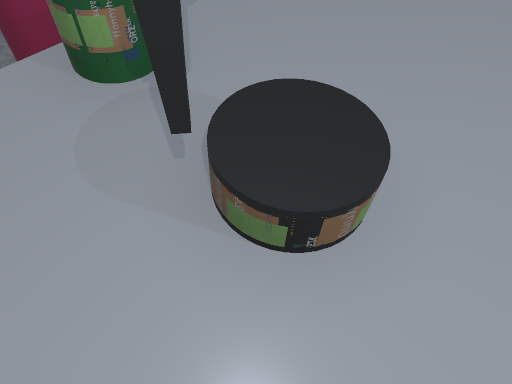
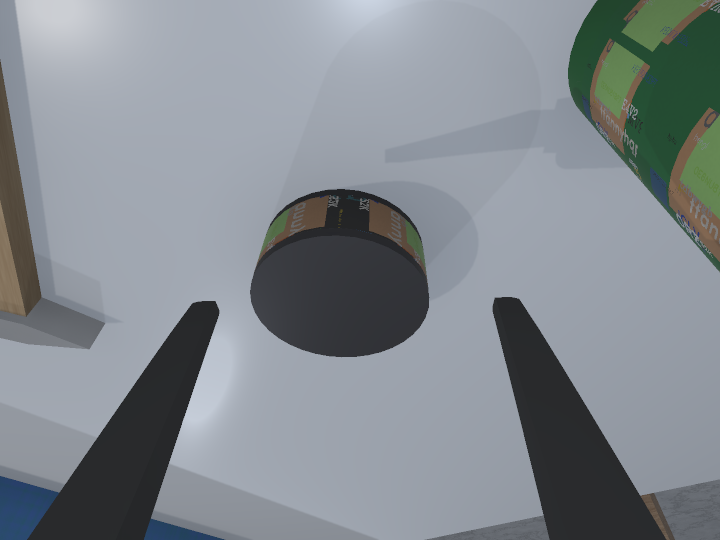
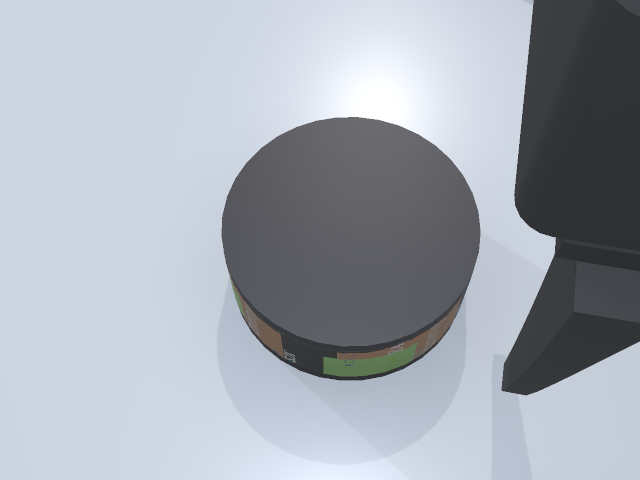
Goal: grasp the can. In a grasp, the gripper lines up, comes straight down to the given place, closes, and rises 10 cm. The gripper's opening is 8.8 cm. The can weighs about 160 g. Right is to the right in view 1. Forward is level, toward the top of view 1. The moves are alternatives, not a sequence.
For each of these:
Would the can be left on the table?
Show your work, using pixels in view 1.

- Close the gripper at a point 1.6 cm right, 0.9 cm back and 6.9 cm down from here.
Open fingertips: [218, 114] and [234, 251]
Their height above the table: 1.1 cm
Way in: clear.
The fingers overlap it by 2.4 cm from their tips.
They meet a corner or a slope.
That's too steep for friction to hold.
Answer: Yes

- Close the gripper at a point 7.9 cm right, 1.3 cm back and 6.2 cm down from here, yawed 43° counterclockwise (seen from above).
Open fingertips: [281, 132] and [436, 224]
Their height above the table: 1.7 cm
Way in: a finger hits the can at [281, 110].
Answer: Yes
